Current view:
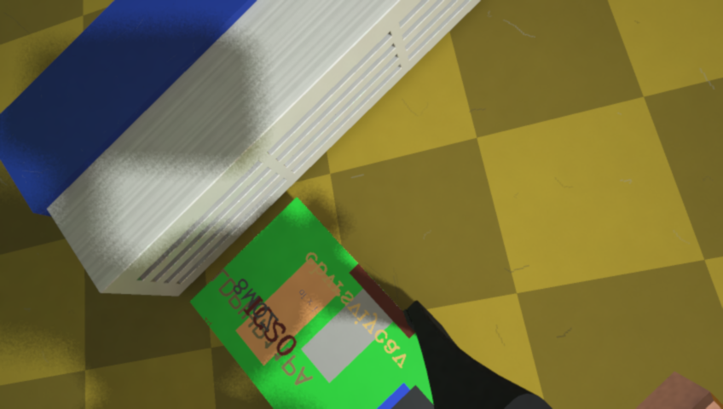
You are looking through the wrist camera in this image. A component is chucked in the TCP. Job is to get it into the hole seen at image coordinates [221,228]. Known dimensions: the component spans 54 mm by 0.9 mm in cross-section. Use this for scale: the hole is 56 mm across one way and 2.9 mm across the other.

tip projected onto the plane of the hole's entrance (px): (228, 230)
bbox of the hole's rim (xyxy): [163, 172, 279, 283]
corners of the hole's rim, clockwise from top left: (163, 282), (275, 172), (279, 175), (168, 283)
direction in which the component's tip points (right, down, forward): [-0.68, -0.70, 0.23]
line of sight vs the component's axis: 71°
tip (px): (243, 249)
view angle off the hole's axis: 62°
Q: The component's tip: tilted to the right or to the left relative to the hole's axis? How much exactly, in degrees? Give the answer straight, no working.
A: left, 2°
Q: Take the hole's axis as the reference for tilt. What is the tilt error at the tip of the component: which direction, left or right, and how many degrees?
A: Left, 2°
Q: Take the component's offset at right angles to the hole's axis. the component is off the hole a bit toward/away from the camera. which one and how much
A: away, 4 mm
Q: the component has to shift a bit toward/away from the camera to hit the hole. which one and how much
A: toward, 4 mm
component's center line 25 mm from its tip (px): (287, 301)
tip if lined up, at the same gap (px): (237, 248)
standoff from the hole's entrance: 10 mm
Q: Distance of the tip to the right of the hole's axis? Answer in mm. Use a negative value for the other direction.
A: 1
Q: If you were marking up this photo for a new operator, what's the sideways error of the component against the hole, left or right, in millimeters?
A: Right, 1 mm
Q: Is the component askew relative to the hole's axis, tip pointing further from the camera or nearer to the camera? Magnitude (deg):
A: nearer, 5°
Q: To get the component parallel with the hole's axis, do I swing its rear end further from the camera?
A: no
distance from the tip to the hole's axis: 4 mm
